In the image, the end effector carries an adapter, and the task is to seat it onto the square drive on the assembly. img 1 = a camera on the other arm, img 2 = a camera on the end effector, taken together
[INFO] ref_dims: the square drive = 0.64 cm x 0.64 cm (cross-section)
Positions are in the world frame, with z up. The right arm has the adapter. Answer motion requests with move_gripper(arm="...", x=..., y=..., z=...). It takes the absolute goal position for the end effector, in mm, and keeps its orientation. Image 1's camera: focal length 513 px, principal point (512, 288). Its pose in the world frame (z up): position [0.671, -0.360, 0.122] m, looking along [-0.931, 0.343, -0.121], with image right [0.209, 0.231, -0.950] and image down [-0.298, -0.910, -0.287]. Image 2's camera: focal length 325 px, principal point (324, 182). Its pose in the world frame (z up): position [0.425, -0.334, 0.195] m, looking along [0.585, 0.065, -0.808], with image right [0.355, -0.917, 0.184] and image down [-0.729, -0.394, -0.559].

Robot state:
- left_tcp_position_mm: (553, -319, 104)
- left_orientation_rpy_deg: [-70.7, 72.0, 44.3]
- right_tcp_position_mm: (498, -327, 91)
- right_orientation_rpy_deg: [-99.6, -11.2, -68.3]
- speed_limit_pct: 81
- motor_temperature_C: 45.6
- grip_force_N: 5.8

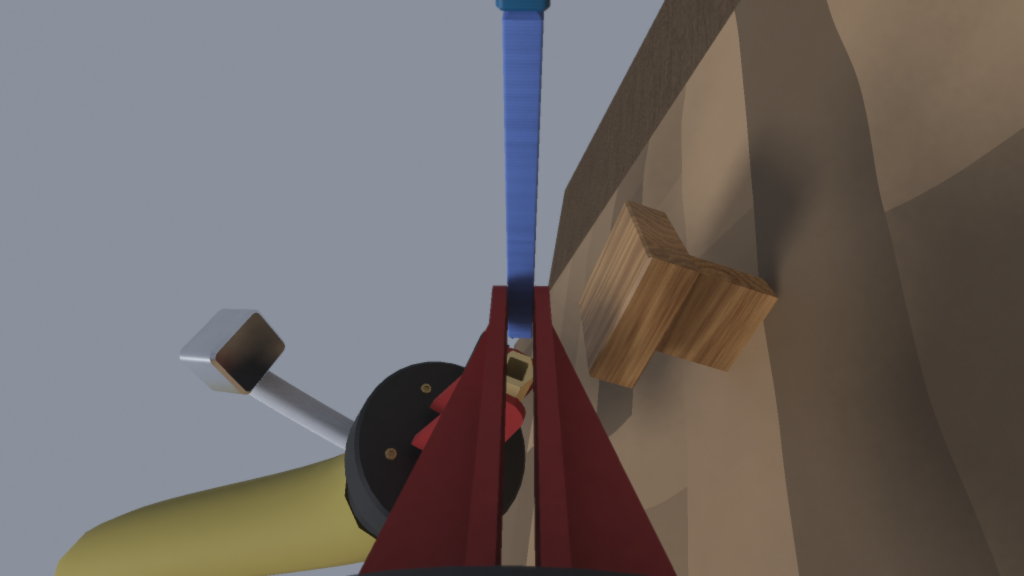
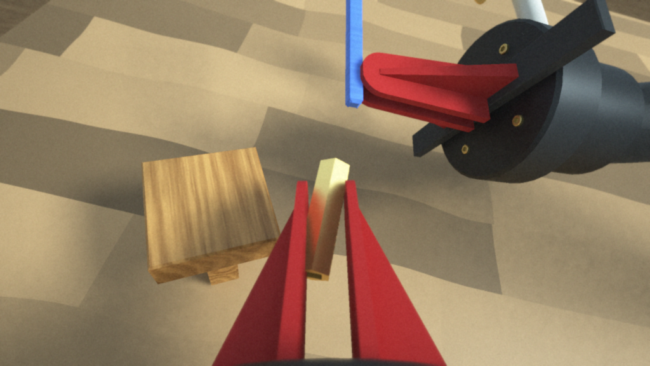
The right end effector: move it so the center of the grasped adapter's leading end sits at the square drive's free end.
move_gripper(arm="right", x=529, y=-323, z=98)
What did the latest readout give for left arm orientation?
[-70.7, 72.0, 44.3]
